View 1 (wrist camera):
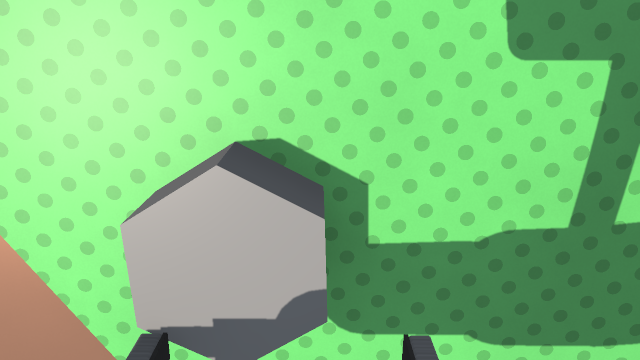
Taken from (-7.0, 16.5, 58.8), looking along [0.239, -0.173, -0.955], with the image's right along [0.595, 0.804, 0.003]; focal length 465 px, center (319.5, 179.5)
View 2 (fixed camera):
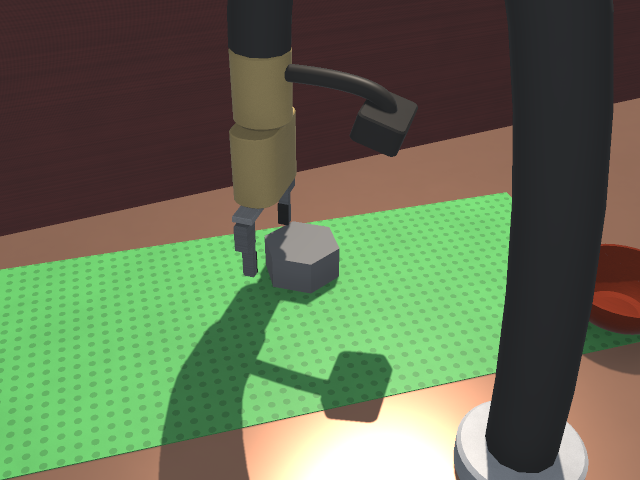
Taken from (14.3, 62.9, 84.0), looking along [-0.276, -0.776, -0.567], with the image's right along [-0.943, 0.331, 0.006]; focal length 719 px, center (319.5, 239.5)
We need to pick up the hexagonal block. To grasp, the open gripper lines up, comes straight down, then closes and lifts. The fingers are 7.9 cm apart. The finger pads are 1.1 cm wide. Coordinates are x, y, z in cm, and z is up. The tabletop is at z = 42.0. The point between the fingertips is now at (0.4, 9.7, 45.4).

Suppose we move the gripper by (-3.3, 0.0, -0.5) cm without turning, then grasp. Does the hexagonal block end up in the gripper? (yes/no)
yes
